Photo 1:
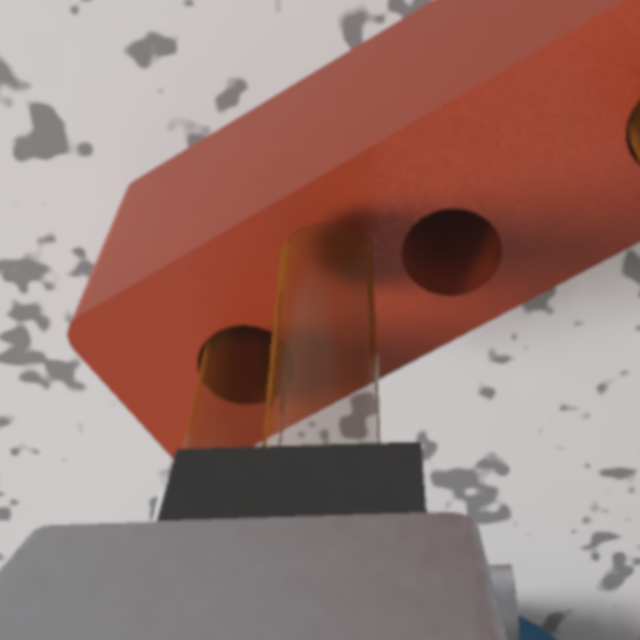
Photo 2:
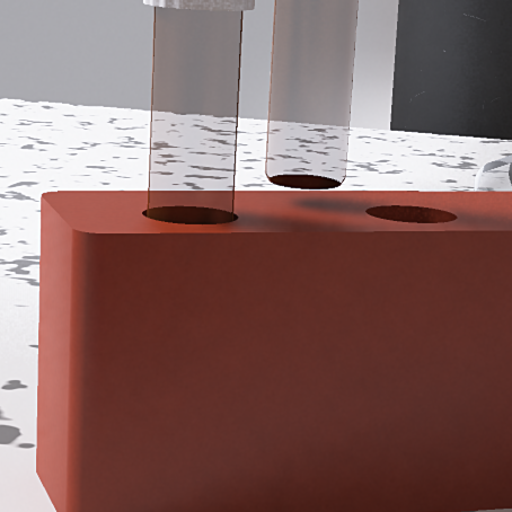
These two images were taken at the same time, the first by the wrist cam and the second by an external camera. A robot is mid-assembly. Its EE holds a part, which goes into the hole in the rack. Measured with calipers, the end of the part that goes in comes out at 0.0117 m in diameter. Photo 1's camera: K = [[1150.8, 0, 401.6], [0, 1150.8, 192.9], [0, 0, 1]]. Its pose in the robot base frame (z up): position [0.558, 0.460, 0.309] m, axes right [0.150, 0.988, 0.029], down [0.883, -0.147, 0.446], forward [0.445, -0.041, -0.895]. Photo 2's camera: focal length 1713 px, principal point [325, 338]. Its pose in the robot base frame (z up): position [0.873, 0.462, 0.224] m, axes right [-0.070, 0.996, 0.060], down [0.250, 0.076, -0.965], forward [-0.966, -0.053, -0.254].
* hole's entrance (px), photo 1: [451, 252]
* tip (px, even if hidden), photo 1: [326, 258]
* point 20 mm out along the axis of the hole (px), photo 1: [463, 339]
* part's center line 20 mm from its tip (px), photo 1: [324, 354]
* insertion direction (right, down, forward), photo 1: [-0.03, -0.45, 0.89]
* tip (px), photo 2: [304, 181]
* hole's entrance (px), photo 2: [411, 214]
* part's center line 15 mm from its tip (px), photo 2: [311, 78]
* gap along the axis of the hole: 3.0 mm
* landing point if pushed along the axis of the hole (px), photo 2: [303, 201]
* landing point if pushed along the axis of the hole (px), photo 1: [327, 247]
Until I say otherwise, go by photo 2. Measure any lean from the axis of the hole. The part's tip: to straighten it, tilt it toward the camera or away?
Toward, by 2°.
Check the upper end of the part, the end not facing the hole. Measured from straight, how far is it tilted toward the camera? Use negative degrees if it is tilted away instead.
2°
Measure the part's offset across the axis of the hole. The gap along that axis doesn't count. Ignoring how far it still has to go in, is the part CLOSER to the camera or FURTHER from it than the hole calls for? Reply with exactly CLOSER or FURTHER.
FURTHER
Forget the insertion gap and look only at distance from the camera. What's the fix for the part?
Move it toward the camera.
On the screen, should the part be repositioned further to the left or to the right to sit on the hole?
It should be repositioned further to the right.
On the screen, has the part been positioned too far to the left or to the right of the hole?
It has been positioned too far to the left.
